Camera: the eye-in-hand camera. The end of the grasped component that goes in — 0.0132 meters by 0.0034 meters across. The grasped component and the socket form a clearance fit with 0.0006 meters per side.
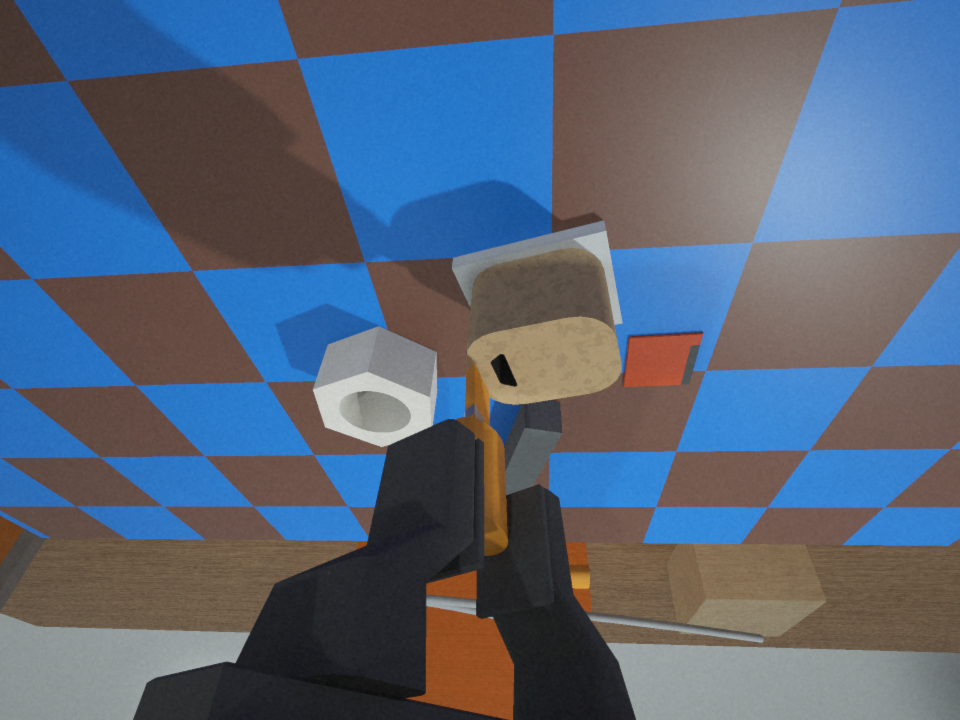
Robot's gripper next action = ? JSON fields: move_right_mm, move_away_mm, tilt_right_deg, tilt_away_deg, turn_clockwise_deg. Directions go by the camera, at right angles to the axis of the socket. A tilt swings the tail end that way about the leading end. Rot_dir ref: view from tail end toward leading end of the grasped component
{"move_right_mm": 7.1, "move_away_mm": -1.9, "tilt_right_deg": -3, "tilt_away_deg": 1, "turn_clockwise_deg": -2}
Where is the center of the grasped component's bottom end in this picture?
(476,379)
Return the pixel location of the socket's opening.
(503,371)
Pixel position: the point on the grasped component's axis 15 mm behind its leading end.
(476,425)
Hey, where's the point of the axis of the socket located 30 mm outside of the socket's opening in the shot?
(501,471)
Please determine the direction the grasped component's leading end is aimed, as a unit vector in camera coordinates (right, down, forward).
[0.00, -0.74, 0.67]
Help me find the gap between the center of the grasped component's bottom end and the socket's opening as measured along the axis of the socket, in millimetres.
1.6 mm
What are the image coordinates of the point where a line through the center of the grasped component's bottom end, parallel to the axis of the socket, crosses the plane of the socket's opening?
(476,375)
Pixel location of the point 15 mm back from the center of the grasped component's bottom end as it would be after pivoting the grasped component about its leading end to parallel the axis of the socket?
(473,425)
